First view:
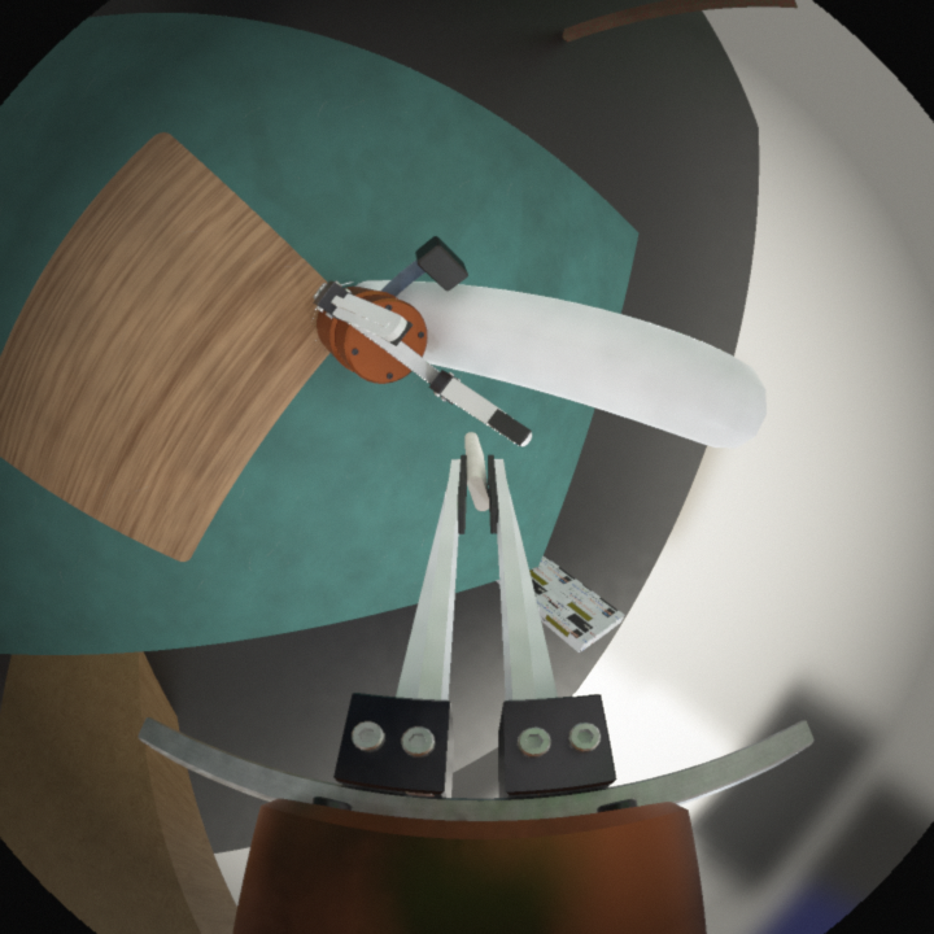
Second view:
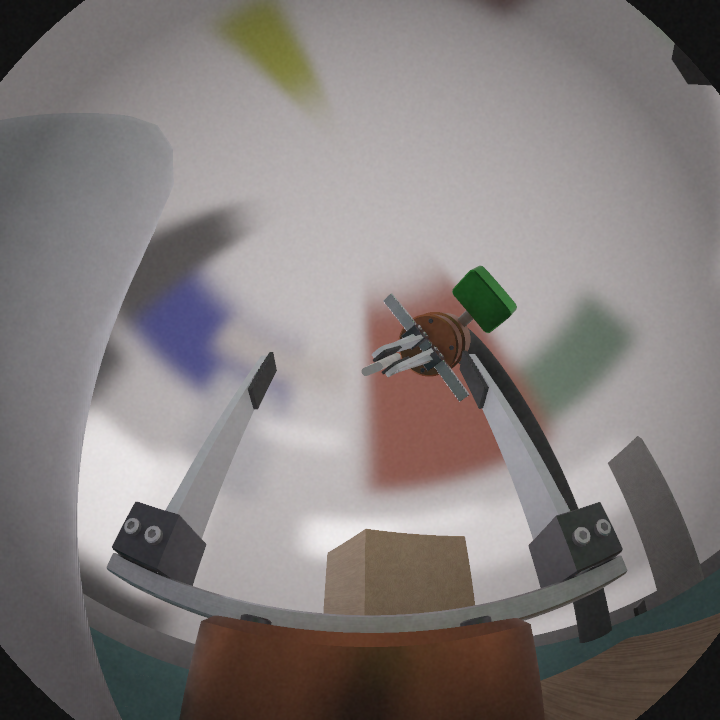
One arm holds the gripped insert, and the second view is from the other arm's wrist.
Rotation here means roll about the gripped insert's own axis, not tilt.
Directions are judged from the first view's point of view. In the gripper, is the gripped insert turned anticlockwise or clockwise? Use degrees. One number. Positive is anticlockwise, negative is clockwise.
16
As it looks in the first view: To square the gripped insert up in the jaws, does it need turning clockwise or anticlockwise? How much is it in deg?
clockwise, 16°
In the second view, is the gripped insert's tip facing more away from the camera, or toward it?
toward
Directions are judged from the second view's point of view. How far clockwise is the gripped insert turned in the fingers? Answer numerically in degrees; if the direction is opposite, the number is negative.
16
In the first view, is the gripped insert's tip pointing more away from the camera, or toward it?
away
